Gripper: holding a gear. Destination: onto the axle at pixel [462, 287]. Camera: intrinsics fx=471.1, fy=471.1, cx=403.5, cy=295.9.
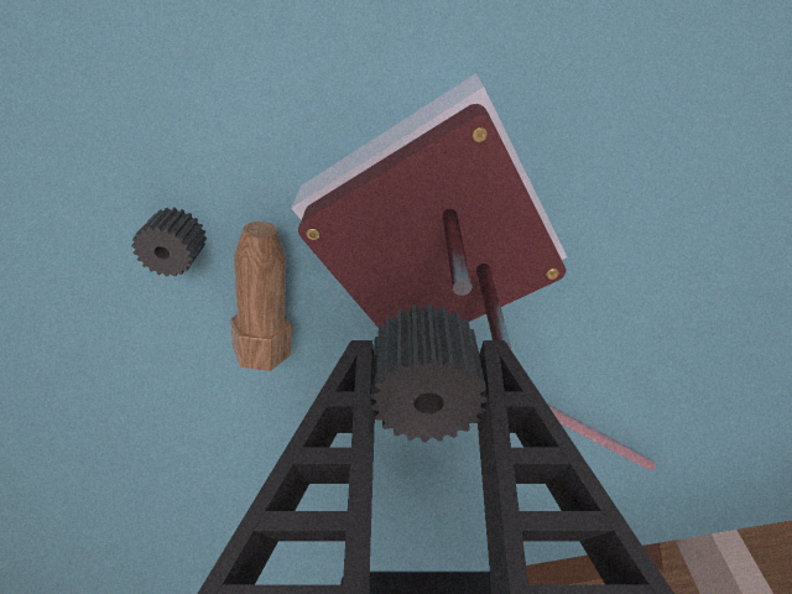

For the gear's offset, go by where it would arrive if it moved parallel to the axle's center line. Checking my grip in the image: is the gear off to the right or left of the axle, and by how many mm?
Left, 11.4 mm

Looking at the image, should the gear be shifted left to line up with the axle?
No

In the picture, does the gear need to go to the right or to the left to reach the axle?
It needs to go to the right.
